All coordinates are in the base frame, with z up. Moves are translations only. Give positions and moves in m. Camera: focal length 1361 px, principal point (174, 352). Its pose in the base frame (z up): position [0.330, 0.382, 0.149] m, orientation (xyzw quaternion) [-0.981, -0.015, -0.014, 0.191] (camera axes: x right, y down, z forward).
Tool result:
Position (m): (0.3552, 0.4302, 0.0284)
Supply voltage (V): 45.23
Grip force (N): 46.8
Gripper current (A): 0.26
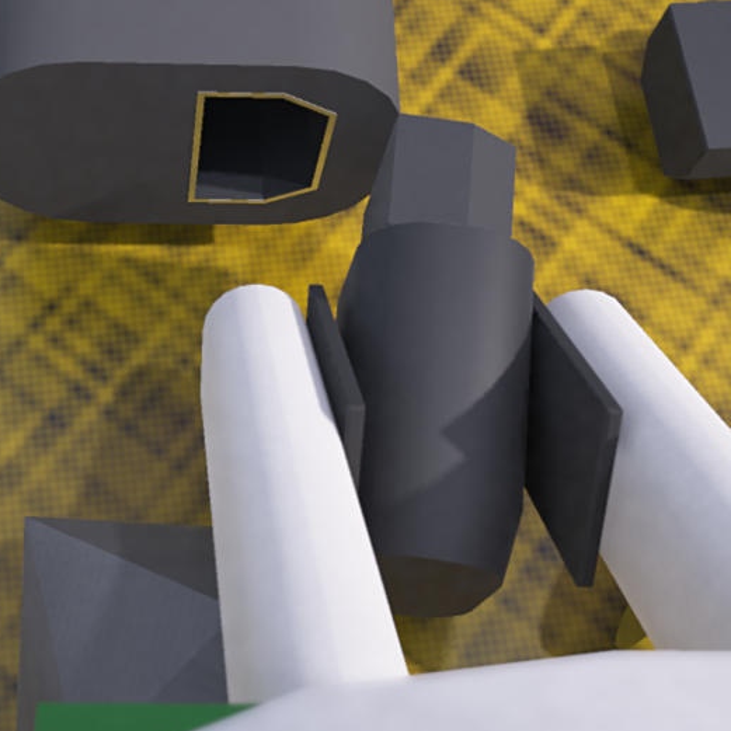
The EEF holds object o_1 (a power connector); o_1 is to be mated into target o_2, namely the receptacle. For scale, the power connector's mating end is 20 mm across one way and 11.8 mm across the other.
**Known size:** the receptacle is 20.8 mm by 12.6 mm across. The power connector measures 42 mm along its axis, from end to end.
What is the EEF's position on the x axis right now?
0.3552
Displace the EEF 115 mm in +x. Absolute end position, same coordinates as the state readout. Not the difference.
(0.4702, 0.4302, 0.0284)
